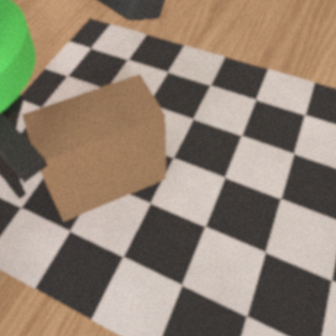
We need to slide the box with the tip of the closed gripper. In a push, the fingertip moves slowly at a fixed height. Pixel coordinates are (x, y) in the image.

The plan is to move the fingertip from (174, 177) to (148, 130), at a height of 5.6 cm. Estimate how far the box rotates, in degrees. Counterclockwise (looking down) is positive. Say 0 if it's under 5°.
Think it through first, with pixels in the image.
In the image, it goes mostly up.
The center of mass is at (100, 149). Projected to the push's height, it's at (98, 139).
The push's line passes right of the center of mass.
Pushing up, right of the center of mass, turns it counterclockwise.
Answer: 20
